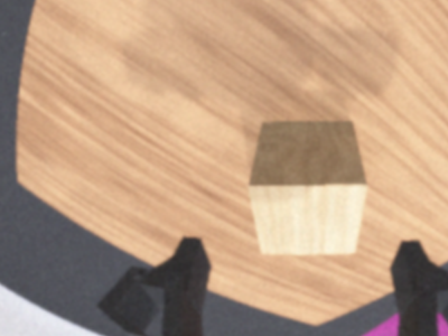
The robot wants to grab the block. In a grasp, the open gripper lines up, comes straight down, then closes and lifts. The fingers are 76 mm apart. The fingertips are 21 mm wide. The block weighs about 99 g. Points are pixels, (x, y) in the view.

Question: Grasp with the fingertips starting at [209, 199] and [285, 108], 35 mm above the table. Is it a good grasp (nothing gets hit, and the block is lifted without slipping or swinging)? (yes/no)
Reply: no
